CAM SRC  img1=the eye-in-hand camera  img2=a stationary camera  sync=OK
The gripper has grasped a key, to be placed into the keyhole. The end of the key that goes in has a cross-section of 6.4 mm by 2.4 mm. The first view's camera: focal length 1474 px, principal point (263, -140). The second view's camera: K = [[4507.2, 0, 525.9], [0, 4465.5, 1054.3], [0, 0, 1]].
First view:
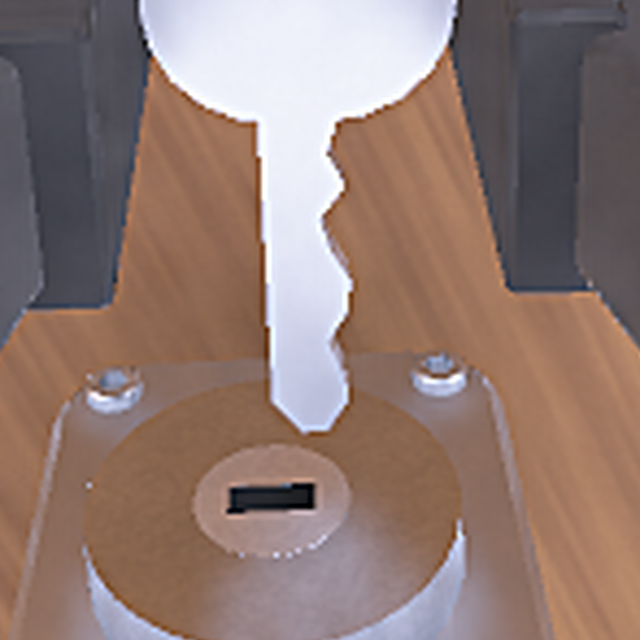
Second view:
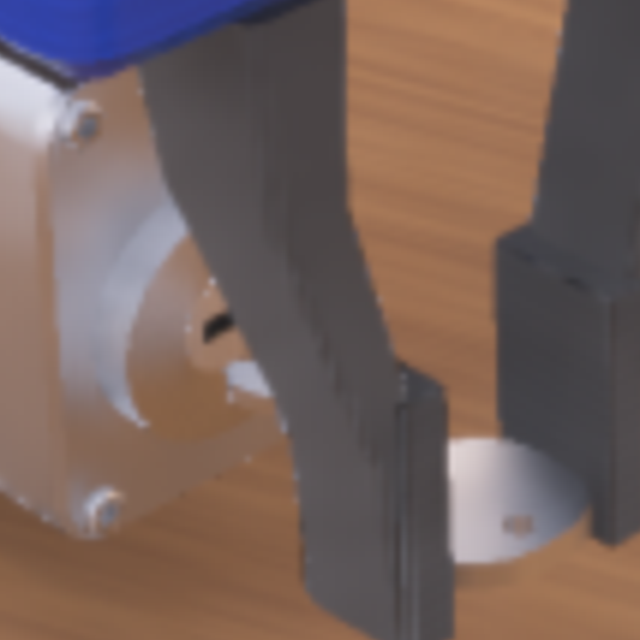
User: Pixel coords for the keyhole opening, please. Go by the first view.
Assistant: (271, 498)

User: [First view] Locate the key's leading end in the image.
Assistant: (314, 421)

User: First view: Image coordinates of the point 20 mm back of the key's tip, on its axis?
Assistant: (305, 208)

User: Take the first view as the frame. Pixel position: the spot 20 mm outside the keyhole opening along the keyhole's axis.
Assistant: (255, 279)

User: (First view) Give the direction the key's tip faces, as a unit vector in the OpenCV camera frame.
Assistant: [0.04, 0.93, 0.36]

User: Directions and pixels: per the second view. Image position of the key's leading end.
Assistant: (232, 372)

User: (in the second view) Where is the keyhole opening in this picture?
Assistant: (227, 320)

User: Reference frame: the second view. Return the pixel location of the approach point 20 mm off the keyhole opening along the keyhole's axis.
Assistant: (350, 396)

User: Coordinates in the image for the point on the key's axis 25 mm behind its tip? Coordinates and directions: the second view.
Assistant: (384, 460)

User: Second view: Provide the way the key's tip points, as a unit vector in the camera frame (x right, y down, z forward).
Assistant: [-0.69, -0.46, 0.56]

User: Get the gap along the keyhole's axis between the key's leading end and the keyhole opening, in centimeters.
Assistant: 0.49

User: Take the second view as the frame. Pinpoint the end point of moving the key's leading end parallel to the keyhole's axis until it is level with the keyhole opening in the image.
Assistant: (203, 354)

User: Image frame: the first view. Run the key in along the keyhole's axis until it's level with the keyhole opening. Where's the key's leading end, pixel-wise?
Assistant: (317, 471)

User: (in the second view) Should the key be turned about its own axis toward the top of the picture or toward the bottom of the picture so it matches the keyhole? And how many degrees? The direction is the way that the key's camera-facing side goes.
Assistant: 0°

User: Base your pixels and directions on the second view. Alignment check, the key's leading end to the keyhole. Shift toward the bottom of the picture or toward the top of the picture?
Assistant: up

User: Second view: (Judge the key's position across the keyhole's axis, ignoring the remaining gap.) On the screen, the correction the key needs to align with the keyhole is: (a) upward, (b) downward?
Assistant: (a) upward

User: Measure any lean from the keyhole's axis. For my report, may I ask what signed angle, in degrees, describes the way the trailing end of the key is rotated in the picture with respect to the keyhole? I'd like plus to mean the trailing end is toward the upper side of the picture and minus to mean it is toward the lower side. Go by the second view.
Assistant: +2°

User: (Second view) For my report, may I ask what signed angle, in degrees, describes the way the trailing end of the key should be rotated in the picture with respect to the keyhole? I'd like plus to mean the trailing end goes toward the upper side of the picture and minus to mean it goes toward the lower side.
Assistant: -2°

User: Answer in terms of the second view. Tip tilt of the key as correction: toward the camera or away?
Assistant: As correction, the tip should be tilted 3° toward the camera.

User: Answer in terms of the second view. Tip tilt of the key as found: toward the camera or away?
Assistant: As found, the tip is tilted 3° away from the camera.

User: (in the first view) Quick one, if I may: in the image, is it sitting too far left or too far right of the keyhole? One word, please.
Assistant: right
